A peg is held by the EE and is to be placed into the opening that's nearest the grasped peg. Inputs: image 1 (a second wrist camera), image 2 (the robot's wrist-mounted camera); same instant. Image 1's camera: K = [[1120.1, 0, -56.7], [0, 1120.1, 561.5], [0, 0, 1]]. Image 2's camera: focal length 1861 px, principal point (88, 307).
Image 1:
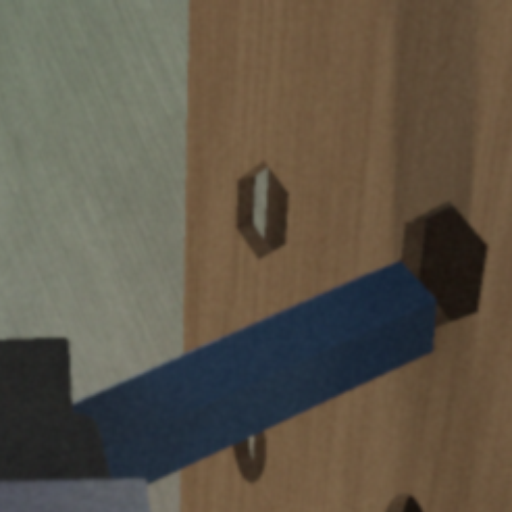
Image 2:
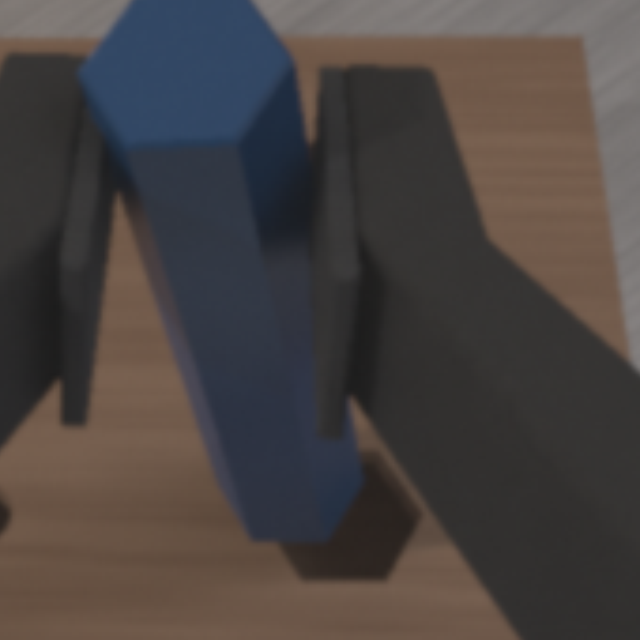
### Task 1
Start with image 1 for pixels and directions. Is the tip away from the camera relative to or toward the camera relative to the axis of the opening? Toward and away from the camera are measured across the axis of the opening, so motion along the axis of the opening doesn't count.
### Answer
Away
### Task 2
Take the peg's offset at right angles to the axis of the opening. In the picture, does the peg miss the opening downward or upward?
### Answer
It misses downward in the picture.
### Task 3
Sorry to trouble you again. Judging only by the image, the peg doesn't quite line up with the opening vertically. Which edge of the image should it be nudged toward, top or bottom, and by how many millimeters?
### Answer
Top, 5.4 mm
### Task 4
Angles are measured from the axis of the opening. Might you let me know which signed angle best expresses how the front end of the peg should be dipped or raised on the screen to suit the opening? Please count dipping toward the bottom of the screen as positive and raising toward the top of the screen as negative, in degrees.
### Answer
+9°
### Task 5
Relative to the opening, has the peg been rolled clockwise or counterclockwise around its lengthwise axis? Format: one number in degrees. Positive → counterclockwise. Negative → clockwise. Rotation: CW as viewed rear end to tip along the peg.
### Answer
-3
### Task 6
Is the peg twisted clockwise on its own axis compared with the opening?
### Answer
Yes
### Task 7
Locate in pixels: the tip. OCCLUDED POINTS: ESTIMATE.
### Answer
(401, 311)
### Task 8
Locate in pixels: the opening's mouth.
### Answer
(440, 266)
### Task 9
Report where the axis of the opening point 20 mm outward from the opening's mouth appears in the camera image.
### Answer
(334, 290)
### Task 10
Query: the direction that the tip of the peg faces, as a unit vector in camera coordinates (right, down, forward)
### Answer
[0.88, -0.41, 0.23]
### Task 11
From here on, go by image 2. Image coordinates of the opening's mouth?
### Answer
(340, 513)
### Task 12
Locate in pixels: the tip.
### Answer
(290, 484)
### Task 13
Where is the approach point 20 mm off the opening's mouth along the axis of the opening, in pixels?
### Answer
(355, 440)
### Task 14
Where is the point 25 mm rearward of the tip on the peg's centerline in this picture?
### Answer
(268, 396)
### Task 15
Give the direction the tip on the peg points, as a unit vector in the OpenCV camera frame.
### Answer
[0.19, 0.46, 0.87]
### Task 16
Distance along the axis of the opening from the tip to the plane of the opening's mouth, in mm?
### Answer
5.6 mm
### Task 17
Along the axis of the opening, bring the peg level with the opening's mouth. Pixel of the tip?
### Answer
(287, 503)
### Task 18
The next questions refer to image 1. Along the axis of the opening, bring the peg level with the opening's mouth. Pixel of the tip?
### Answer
(429, 304)
